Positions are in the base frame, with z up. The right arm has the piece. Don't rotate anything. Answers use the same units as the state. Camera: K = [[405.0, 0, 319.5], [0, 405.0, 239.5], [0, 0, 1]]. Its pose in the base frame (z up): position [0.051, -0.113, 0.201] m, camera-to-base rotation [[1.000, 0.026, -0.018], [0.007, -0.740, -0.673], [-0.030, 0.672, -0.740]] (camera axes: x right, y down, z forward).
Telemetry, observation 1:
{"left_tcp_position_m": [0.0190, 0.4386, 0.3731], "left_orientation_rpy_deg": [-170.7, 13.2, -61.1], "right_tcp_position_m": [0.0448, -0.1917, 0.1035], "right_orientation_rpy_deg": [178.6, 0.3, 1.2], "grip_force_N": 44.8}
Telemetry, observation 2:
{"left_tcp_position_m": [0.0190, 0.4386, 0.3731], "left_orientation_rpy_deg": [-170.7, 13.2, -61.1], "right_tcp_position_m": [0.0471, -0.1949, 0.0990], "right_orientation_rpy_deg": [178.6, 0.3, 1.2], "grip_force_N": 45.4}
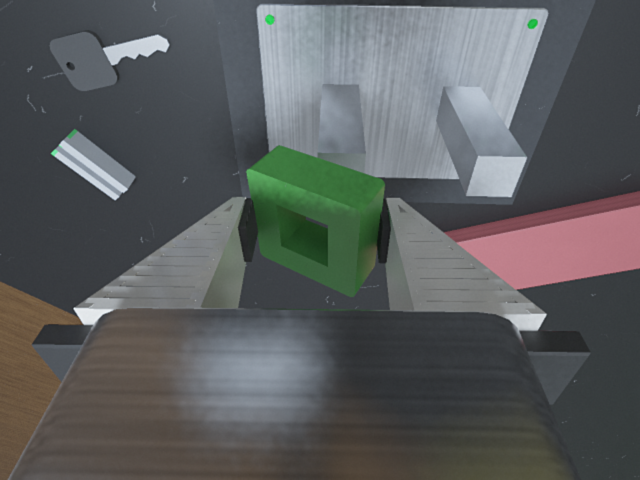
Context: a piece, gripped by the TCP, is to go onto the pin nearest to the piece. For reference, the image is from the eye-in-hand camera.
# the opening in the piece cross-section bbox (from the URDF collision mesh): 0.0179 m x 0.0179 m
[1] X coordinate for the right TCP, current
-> 0.0471

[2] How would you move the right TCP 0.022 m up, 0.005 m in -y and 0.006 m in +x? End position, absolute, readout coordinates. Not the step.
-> [0.0531, -0.1999, 0.1210]

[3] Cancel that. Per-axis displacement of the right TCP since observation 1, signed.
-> [0.0023, -0.0032, -0.0045]

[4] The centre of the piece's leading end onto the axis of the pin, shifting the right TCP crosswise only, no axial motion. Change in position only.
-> [0.0044, 0.0002, 0.0000]
